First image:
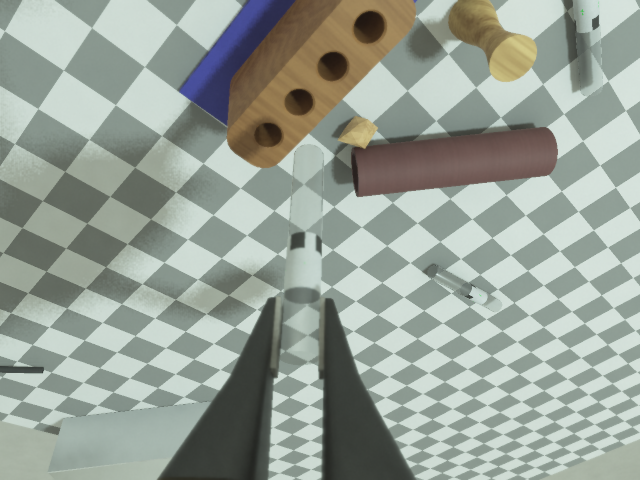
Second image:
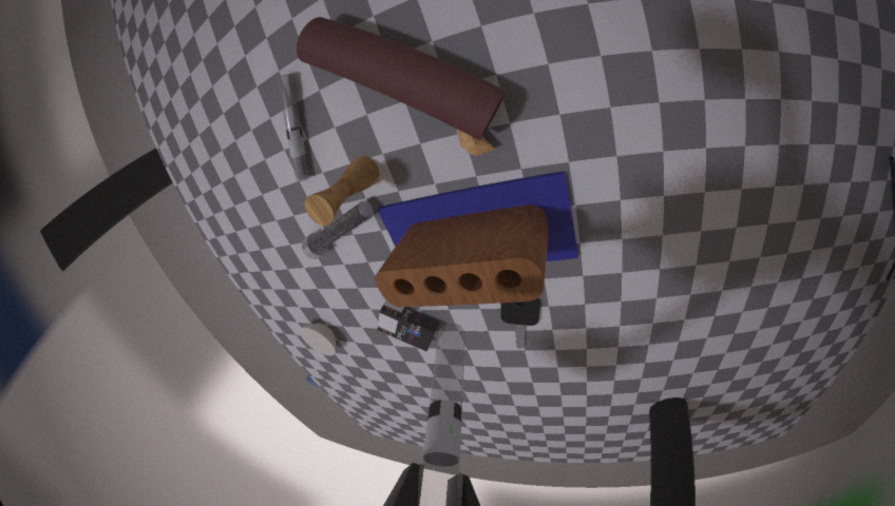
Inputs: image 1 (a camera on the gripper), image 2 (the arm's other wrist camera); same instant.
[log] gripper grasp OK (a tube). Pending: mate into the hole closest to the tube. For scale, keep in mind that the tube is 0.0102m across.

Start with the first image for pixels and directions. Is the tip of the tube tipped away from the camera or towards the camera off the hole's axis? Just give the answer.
Towards
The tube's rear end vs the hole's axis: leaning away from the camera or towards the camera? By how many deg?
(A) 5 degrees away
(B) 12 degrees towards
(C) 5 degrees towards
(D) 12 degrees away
D
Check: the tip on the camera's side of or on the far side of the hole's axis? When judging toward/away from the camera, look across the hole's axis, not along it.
Far side
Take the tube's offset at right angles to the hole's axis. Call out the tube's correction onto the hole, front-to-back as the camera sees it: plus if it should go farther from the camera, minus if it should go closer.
-2.7 mm
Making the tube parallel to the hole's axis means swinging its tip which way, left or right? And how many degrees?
Left, 9 degrees
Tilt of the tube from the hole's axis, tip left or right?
Right
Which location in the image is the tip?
[309, 153]
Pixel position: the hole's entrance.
[298, 103]
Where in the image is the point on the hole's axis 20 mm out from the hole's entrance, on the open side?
[303, 129]
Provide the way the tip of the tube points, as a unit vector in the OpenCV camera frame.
[0.02, -0.83, 0.56]
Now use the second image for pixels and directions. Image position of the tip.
[452, 332]
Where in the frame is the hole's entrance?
[470, 283]
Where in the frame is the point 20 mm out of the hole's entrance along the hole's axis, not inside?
[459, 314]
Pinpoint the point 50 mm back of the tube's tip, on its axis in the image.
[442, 449]
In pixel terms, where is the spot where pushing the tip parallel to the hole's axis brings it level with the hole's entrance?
[471, 279]
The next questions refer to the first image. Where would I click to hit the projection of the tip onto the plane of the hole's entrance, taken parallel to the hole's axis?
[301, 109]
